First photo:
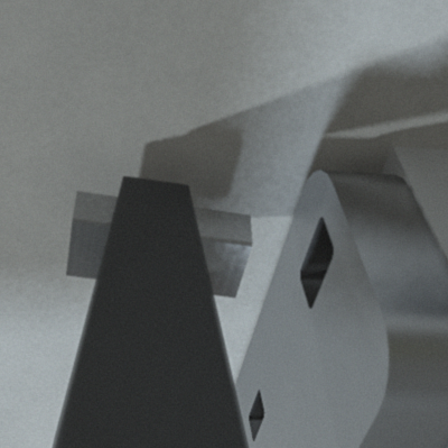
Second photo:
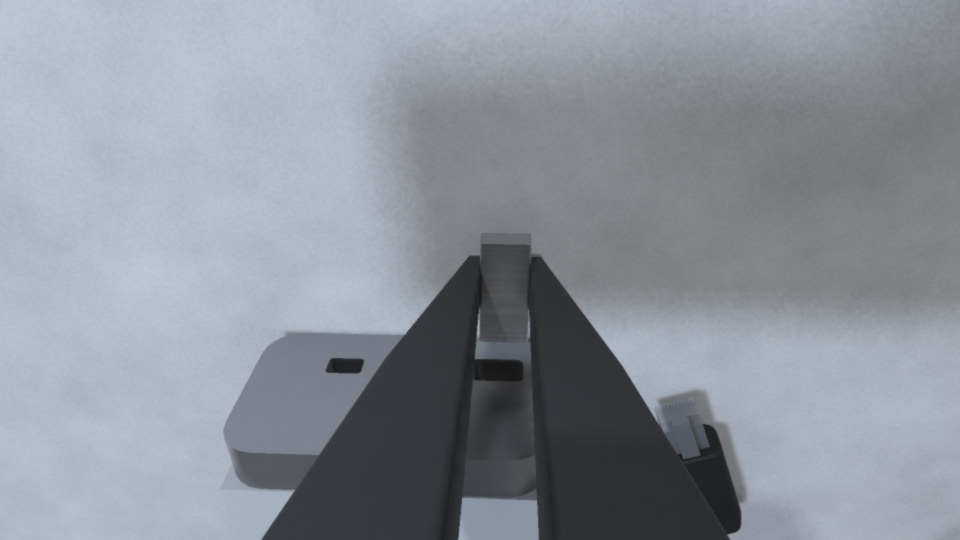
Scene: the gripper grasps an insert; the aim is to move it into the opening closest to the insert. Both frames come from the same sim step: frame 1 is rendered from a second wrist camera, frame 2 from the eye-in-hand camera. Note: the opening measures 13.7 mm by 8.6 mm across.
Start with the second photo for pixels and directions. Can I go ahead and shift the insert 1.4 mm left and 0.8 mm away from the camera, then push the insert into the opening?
Not yet. Swing the insert's tail end 7.3 degrees towards the camera, pivoting on its leading end. Then make that move, and slide it straight in.
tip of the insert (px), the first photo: [242, 257]
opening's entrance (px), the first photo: [315, 263]
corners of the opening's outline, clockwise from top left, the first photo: [321, 212], [335, 251], [310, 313], [298, 274]
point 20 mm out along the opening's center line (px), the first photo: [191, 258]
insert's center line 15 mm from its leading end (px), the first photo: [145, 243]
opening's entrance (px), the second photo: [497, 369]
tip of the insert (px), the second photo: [503, 335]
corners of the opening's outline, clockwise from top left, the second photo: [472, 358], [523, 359], [523, 381], [470, 380]
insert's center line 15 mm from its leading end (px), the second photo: [504, 281]
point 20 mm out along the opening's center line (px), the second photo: [498, 308]
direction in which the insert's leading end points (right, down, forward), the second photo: [-0.01, 0.91, 0.42]
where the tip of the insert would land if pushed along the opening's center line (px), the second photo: [502, 371]
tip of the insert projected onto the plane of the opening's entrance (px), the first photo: [319, 260]
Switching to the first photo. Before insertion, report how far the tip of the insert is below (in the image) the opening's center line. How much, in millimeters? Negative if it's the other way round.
-0.5
